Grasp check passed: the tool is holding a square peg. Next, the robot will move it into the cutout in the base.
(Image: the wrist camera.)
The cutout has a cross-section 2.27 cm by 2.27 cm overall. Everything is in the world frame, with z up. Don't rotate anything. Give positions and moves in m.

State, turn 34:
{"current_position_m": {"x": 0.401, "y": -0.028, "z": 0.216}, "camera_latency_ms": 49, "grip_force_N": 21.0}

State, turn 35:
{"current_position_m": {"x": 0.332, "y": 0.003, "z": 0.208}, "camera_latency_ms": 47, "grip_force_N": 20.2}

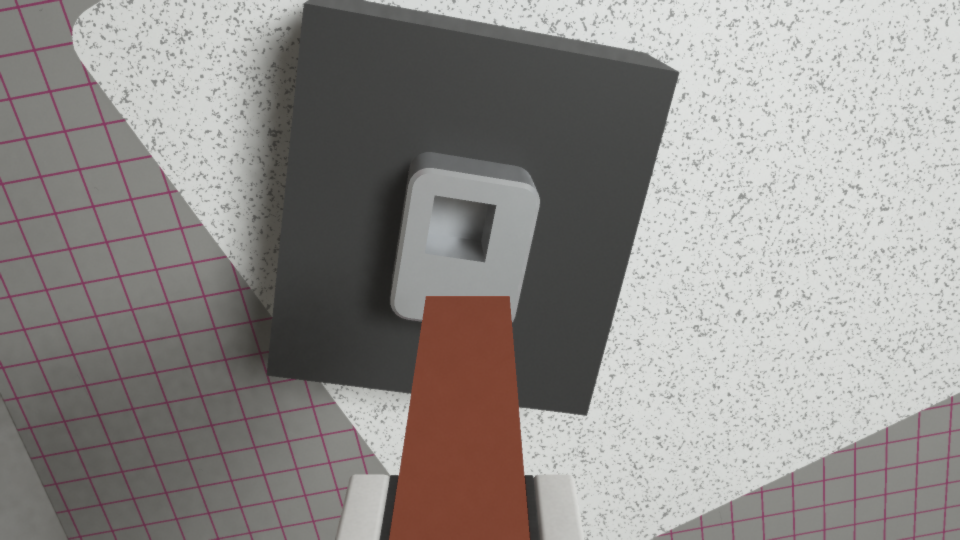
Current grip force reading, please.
20.2 N
